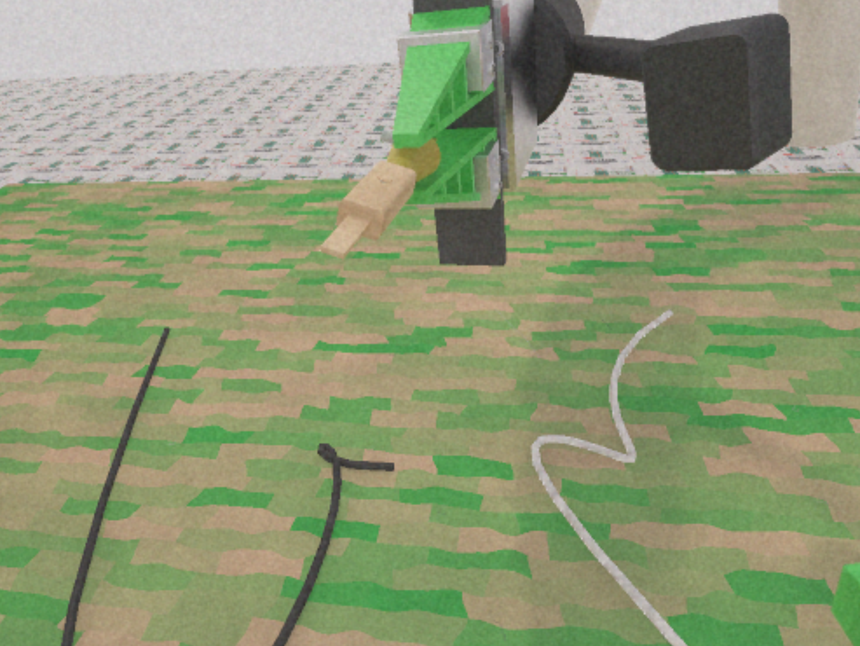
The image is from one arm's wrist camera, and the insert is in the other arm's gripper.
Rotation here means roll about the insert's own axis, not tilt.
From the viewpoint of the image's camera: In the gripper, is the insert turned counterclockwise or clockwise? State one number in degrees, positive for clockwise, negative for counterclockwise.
19
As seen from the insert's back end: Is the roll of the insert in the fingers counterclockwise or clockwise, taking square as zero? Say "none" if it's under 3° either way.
counterclockwise
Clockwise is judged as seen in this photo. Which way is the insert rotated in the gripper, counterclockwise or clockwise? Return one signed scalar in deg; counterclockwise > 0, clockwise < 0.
-19
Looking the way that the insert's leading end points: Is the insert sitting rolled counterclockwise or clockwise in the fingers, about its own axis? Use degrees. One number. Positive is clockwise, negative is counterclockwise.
-19
